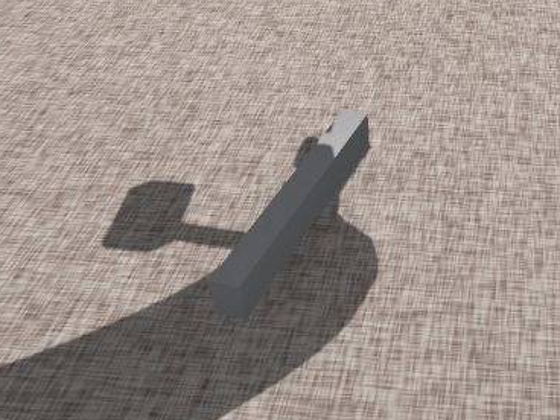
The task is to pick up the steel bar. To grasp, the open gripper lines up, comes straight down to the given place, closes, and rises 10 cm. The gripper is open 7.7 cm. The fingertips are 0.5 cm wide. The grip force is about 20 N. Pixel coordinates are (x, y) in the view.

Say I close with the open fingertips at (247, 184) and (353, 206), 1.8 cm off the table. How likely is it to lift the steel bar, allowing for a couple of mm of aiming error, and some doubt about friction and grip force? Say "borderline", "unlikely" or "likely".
likely
